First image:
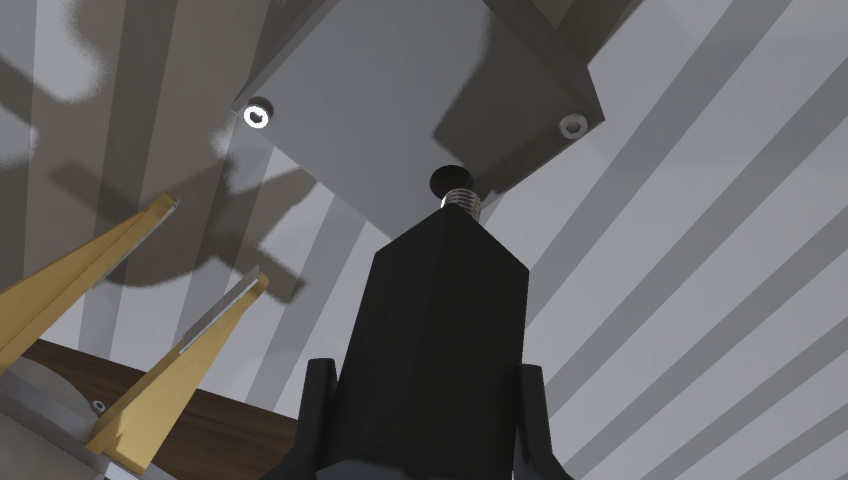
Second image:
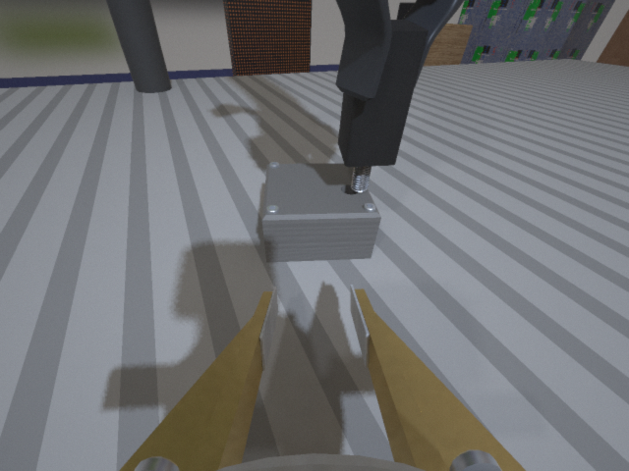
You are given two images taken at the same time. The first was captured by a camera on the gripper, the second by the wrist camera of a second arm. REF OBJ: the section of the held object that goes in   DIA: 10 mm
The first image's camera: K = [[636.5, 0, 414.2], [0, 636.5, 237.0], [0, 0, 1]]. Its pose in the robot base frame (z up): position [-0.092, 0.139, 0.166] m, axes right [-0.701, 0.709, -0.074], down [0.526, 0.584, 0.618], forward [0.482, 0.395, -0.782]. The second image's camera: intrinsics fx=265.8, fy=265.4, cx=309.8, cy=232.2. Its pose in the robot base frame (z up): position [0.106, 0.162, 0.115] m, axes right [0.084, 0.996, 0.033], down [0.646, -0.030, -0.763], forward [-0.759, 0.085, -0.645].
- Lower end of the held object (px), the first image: (462, 202)
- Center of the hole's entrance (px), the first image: (451, 183)
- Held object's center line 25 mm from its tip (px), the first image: (449, 271)
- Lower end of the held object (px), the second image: (359, 187)
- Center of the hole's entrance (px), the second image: (350, 189)
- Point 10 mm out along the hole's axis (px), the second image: (352, 174)
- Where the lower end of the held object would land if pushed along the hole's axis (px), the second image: (358, 190)
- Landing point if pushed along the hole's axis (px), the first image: (462, 198)
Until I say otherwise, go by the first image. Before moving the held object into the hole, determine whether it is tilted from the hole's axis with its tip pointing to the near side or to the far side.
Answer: Near side
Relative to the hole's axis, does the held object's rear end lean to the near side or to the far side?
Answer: Far side
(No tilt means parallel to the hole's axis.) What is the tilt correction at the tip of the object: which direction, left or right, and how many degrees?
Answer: Left, 5°
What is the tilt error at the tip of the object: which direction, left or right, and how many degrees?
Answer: Right, 5°
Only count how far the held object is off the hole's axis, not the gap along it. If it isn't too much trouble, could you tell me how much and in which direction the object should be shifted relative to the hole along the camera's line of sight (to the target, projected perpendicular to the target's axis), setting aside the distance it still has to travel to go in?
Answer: 4 mm toward the camera
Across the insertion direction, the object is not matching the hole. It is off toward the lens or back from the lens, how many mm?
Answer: Back from the lens, 4 mm.
